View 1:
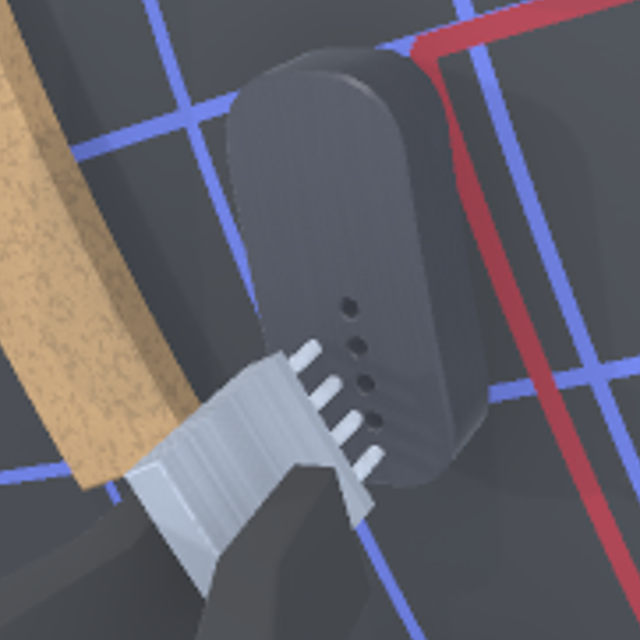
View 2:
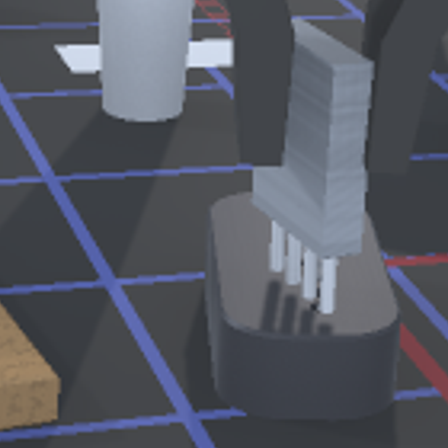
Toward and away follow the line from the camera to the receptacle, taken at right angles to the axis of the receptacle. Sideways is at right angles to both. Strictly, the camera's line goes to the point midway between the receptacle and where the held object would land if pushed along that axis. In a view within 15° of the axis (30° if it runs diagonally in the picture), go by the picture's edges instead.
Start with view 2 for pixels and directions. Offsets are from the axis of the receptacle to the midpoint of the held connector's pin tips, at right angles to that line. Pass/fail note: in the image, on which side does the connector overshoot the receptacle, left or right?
Left

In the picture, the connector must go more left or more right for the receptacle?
More right

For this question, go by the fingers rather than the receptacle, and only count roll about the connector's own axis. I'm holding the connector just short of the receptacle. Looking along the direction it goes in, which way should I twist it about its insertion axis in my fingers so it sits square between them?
Clockwise

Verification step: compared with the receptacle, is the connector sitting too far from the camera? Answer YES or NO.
NO

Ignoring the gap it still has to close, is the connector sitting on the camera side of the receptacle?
Yes

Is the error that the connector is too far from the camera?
No

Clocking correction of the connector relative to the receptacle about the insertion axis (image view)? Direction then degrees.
CW 22 deg
